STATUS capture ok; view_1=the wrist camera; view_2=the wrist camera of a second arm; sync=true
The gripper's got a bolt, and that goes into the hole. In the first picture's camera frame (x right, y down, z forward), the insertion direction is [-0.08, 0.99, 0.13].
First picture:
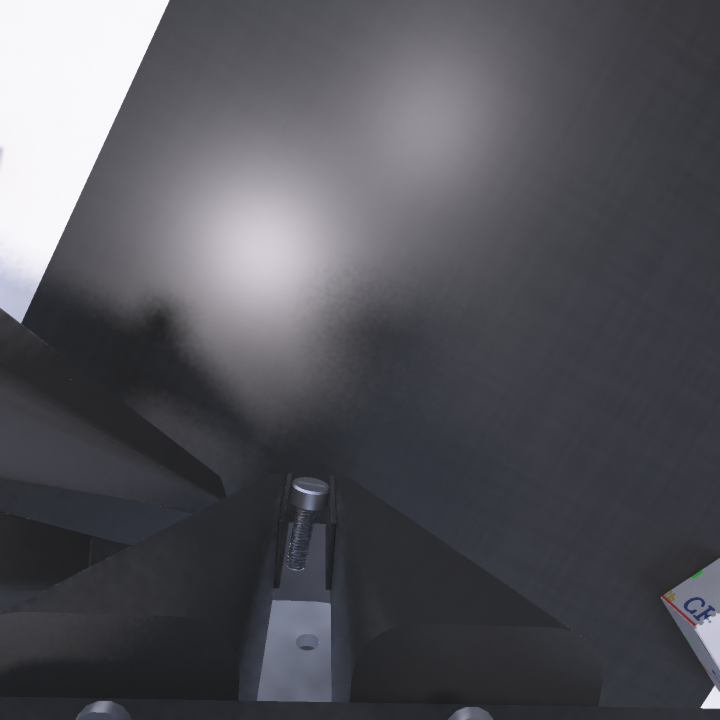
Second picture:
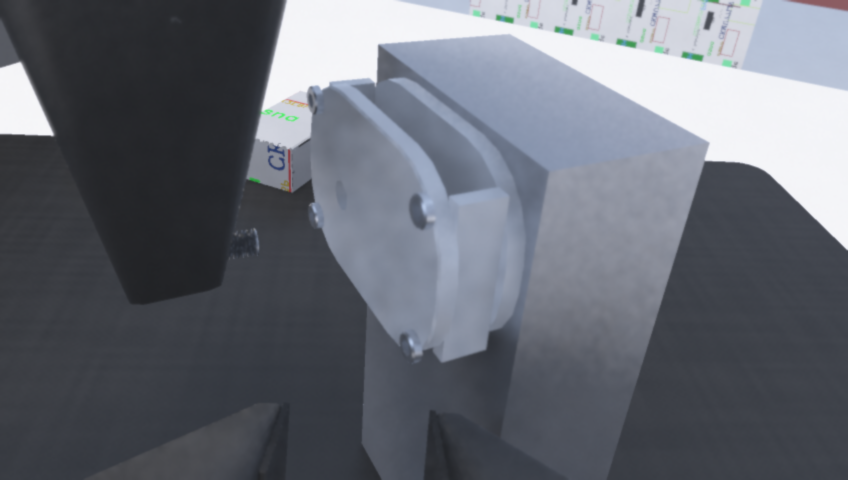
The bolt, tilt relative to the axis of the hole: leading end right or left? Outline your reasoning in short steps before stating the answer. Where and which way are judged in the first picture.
Leading end at (295, 565)
20 mm back along its center line: (310, 489)
If it were straight, that would be at (301, 488)
The difference has a component of 9.6 px right
At about 4.15 px/mm, that's 9.6 / 4.15 = 2.3 mm
Its tail end leans asin(2.3 / 20) = 7° that way, so its leading end points left
Final answer: left
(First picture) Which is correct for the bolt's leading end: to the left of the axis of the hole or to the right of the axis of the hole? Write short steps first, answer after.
Leading end at (295, 565), hole at (307, 641)
Gap along the axis ≈ 17.5 mm
Pushed straight in, it lands at (290, 630)
Its miss has a component of 17.3 px left
Scale that way ≈ 4.05 px/mm
Offset = 17.3 / 4.05 = 4.3 mm
Final answer: left
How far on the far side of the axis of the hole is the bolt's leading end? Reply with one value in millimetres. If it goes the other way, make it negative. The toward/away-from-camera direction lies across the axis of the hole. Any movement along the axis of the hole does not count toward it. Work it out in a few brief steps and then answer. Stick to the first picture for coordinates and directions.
The first picture: leading end at (295, 565), hole at (307, 641)
The second picture: leading end at (256, 242), hole at (341, 195)
Let g be the gap along the axis, d the offset away from the first picture's camera, and s the offset to the right in the first picture
s ≈ -4.3 mm
In the first picture it looks 16.3 mm out along the axis: 0.79 g + 0.61 d + 0.01 s = 16.3
In the second picture it looks 5.6 mm across the axis (down is positive): 0.86 d - 0.51 s = 5.6
Solving: g = 17.6 mm, d = 4.0 mm
Final answer: 4.0
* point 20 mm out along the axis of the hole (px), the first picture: (313, 565)
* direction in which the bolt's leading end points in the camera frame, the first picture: [-0.20, 0.97, 0.12]
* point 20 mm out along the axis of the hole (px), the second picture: (234, 213)
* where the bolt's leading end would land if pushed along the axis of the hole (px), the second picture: (349, 224)
